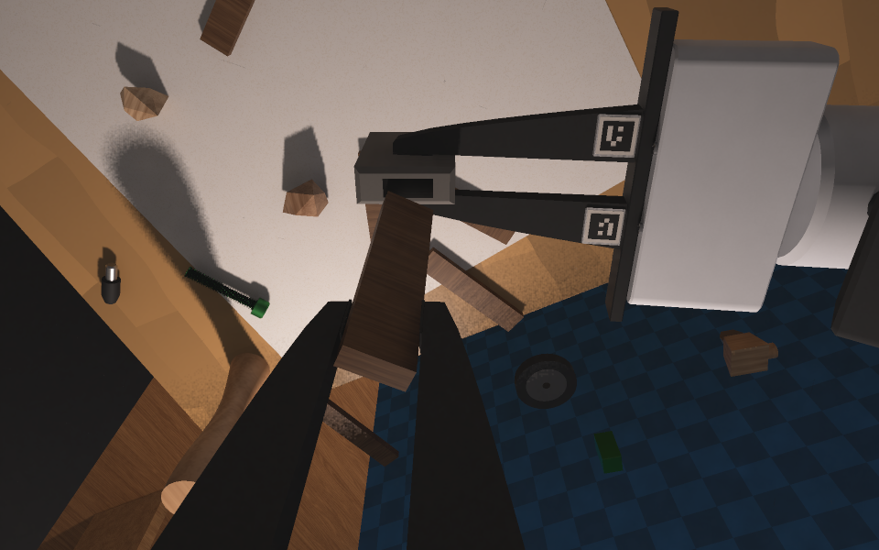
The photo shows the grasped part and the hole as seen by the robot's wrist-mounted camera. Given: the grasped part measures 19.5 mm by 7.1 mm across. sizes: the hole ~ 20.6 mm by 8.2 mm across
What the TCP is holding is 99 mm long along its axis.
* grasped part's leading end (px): (407, 208)
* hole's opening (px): (407, 188)
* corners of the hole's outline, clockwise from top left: (382, 178), (432, 178), (433, 197), (383, 197)
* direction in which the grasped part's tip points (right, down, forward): [0.03, -0.51, 0.86]
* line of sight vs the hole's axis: 20 degrees
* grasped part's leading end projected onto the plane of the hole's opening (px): (408, 199)
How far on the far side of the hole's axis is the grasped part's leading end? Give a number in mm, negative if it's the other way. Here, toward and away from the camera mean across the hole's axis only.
5
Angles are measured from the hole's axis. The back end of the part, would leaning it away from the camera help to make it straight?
No
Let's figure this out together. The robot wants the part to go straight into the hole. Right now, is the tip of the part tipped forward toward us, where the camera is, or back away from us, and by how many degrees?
Forward toward us, 2 degrees.
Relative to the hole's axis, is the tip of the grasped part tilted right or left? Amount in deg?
right, 1 degree
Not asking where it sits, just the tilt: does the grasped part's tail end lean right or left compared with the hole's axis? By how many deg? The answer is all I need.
left, 1 degree
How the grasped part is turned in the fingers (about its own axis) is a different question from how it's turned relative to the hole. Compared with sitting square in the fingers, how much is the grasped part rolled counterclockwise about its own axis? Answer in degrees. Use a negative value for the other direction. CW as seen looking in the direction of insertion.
-24
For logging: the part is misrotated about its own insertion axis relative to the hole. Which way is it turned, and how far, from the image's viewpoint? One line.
clockwise 24 degrees
